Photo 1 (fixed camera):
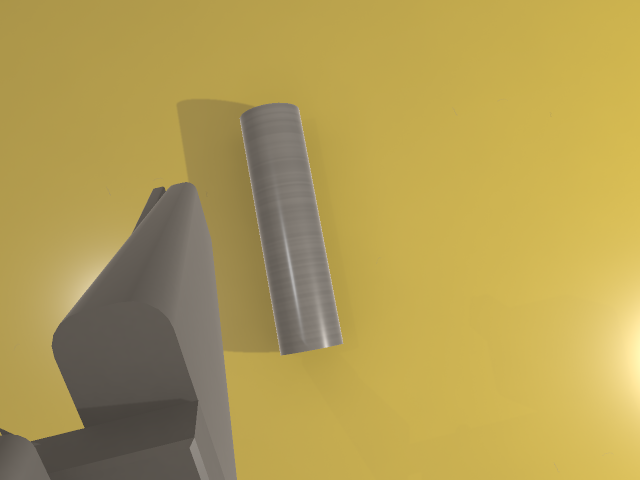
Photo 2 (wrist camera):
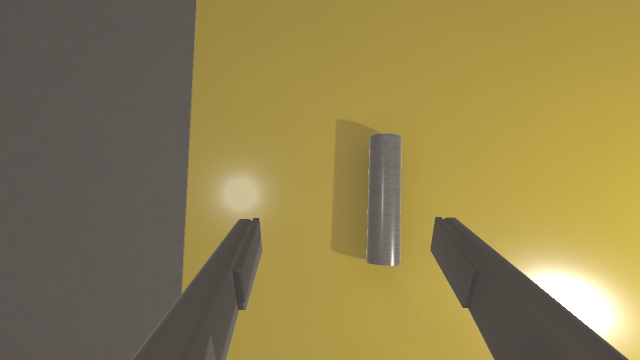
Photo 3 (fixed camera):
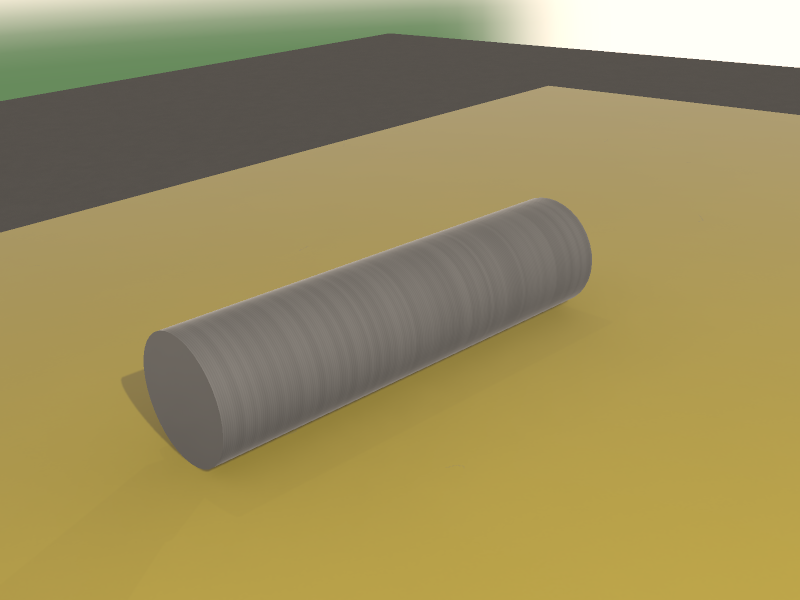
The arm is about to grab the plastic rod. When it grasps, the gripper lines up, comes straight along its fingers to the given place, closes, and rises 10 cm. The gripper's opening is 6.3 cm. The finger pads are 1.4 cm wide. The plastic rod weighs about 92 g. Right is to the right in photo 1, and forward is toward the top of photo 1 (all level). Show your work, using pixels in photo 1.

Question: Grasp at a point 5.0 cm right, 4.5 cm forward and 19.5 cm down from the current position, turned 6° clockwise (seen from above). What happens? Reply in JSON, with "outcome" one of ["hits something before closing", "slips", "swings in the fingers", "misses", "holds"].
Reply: Open fingertips: (236, 224) and (356, 209)
Their height above the table: 1.7 cm
Way in: clear.
The fingers overlap it by 2.2 cm from their tips.
Width at the pads: 3.1 cm
Once gripped, the pads press on it head-on.
Weight: about 92 g
Center of mass: (290, 228)
The pads can hold that.
Answer: {"outcome": "holds"}
